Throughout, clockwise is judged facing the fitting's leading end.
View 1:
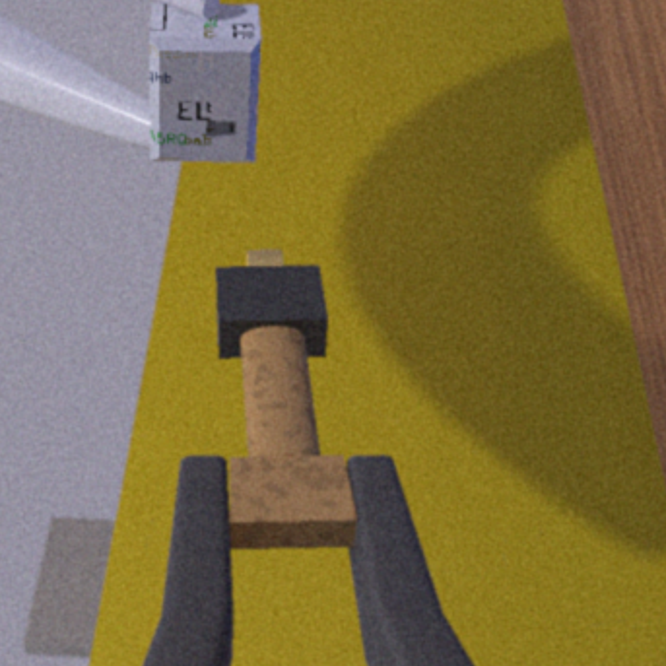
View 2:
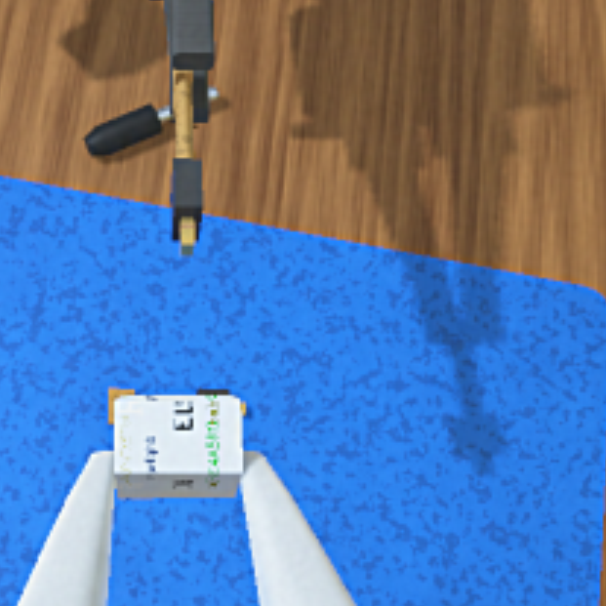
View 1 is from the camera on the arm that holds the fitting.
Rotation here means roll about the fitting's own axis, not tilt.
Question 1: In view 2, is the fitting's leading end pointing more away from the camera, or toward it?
toward

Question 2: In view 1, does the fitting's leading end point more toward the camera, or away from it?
away

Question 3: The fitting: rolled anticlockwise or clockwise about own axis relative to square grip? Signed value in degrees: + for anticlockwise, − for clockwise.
-1
